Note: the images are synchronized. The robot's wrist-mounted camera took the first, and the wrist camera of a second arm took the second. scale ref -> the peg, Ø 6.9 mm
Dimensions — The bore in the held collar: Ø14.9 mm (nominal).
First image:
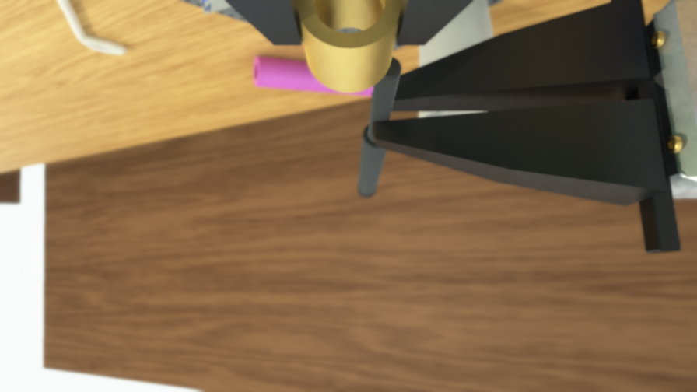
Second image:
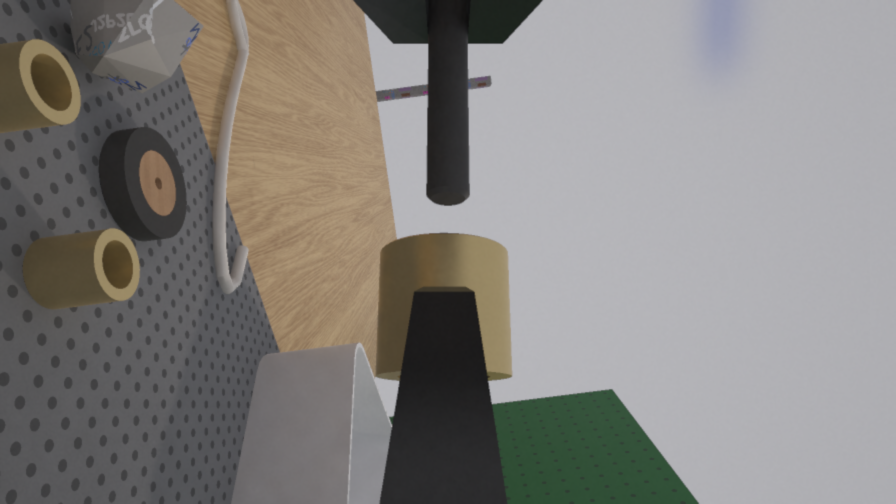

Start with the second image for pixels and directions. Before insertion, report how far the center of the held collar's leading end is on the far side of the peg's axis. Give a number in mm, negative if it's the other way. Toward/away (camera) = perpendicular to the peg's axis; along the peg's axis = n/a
11
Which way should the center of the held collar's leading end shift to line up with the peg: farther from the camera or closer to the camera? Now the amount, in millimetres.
11 mm closer
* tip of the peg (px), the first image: (388, 66)
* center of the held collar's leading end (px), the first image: (349, 53)
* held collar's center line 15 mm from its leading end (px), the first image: (349, 17)
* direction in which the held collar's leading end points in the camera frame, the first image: [0.00, 0.20, 0.98]
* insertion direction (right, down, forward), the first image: [0.00, 0.20, 0.98]
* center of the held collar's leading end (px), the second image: (444, 253)
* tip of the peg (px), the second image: (447, 199)
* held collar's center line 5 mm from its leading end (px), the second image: (444, 281)
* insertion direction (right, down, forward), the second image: [0.00, -0.95, 0.31]
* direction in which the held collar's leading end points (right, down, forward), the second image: [0.00, -0.95, 0.31]
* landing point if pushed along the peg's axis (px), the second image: (444, 223)
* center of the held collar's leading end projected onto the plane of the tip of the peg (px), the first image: (349, 64)
